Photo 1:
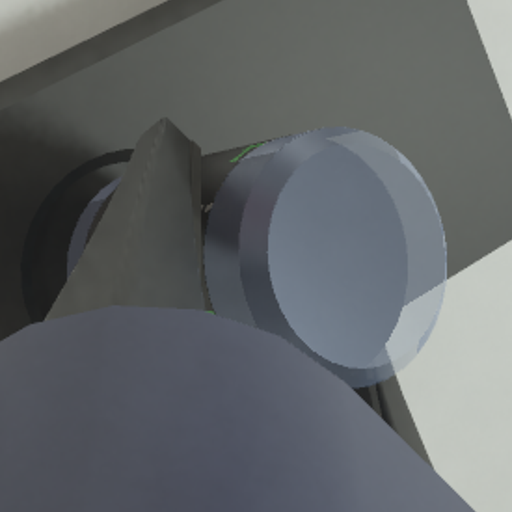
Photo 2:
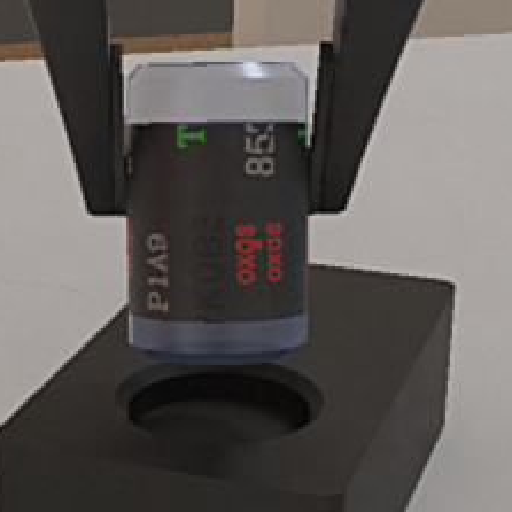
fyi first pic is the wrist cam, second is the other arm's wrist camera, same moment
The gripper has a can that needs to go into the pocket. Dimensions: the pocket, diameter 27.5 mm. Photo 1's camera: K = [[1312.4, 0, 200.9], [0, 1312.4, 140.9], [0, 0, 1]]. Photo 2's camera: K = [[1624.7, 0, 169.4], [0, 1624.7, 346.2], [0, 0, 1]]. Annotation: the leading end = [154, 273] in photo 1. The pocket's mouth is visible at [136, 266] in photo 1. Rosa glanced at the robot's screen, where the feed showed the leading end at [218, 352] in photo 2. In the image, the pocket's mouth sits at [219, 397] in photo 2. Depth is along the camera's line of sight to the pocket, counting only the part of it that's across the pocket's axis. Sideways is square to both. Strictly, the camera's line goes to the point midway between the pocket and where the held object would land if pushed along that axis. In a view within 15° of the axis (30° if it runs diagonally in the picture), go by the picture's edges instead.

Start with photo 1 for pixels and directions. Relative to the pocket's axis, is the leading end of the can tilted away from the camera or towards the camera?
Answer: Towards
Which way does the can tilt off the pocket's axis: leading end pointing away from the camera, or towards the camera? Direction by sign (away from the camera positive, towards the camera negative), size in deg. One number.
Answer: -4
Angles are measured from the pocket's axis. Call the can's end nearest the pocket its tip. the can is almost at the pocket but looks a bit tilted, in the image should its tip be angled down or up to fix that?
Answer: its tip should be angled up.
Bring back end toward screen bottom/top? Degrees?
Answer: Toward screen bottom, 14°
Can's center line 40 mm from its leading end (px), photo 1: [347, 255]
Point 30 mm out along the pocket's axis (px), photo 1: [226, 306]
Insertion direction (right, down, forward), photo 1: [-0.38, -0.06, 0.92]
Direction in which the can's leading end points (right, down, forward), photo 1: [-0.52, 0.13, 0.84]
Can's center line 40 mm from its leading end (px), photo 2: [216, 78]
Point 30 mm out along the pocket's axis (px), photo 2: [222, 206]
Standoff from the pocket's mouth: 7.3 mm
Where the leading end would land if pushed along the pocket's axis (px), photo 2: [217, 397]
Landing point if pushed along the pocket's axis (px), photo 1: [135, 265]
